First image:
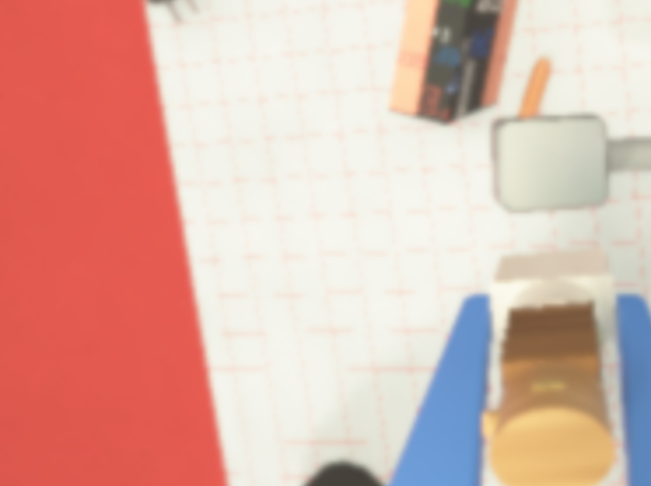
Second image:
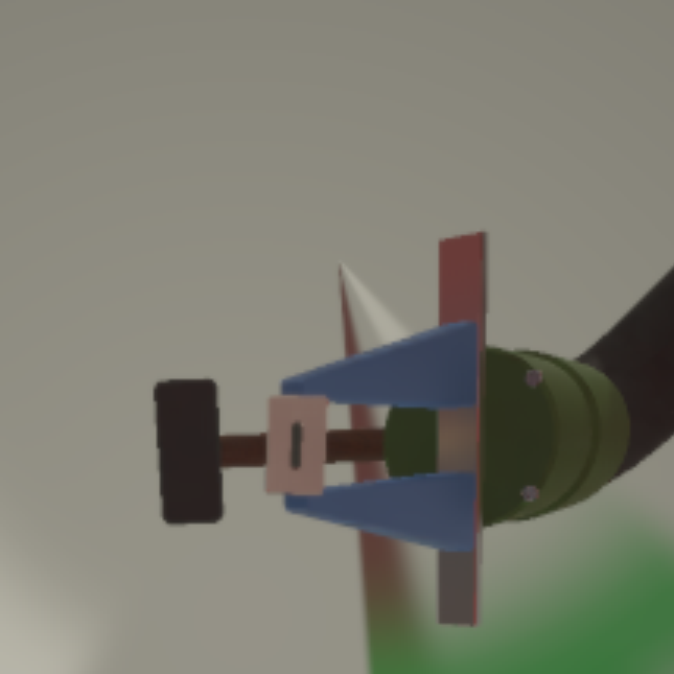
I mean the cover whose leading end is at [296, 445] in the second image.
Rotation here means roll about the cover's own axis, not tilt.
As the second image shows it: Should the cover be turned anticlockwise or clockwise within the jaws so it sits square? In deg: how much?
4.6° anticlockwise

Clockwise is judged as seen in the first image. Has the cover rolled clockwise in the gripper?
no

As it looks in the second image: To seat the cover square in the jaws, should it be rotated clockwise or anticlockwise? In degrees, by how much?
4.6° anticlockwise
